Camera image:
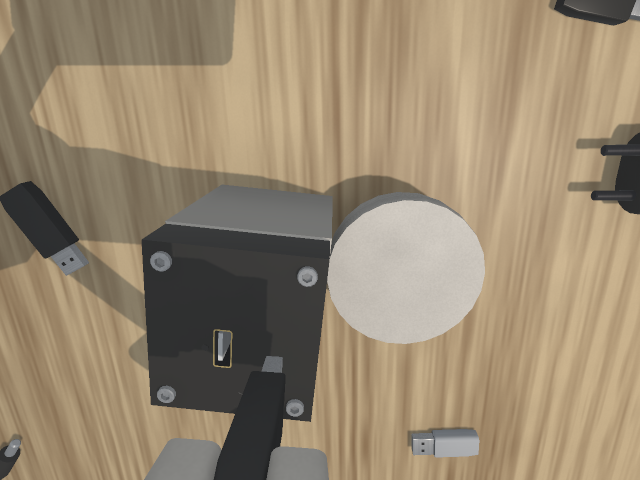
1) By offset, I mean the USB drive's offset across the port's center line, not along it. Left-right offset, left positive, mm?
-16.3 mm

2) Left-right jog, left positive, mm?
16.3 mm

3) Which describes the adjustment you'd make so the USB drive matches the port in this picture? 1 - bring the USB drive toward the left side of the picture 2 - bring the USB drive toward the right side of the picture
1

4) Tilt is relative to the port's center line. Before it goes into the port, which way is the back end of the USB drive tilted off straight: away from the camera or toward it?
The back end is tilted 9.1° toward the camera.

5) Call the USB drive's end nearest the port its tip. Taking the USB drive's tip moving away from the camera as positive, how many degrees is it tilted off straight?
9.1°
